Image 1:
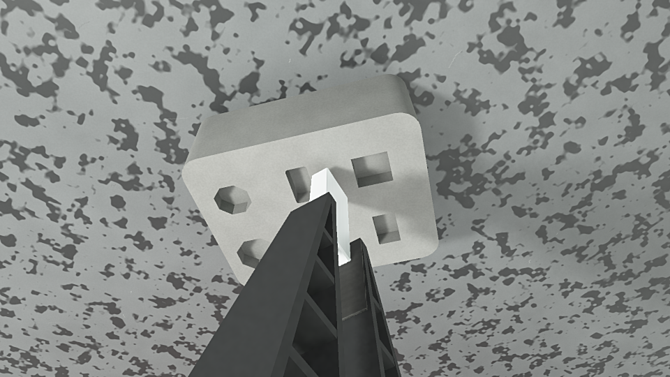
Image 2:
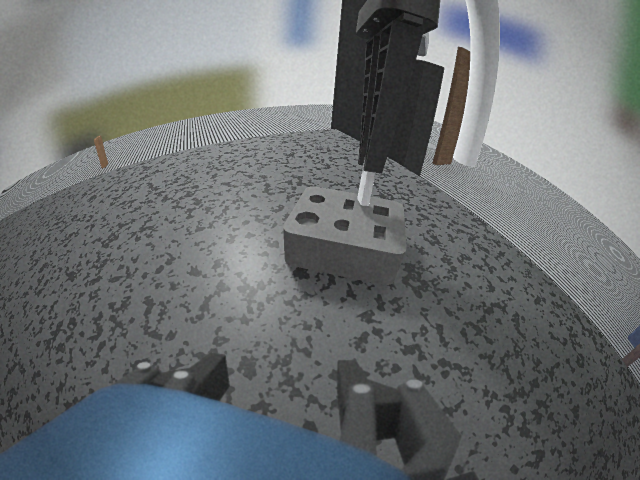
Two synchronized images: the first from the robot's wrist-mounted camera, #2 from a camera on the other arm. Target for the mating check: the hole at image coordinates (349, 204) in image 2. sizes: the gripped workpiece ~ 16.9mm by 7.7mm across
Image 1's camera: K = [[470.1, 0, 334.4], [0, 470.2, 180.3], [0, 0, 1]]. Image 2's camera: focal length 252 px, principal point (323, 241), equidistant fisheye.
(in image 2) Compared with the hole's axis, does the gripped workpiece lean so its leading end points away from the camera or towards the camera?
towards
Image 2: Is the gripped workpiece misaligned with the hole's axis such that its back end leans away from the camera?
yes
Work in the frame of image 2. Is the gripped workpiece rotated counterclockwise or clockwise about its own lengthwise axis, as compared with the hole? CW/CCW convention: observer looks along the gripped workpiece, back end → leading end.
counterclockwise
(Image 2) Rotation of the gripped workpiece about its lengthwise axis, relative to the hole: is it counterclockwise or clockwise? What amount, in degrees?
17° counterclockwise
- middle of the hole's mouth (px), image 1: (301, 185)
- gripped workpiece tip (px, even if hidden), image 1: (329, 186)
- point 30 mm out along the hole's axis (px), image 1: (299, 232)
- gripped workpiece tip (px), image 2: (362, 202)
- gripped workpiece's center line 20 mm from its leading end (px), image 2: (366, 182)
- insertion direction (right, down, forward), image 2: [-0.07, 0.76, 0.64]
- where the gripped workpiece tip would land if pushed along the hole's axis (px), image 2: (361, 207)
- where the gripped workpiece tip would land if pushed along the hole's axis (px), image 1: (329, 179)
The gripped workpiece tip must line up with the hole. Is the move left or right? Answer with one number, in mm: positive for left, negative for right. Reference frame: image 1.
12.2
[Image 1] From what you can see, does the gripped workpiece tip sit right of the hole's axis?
yes
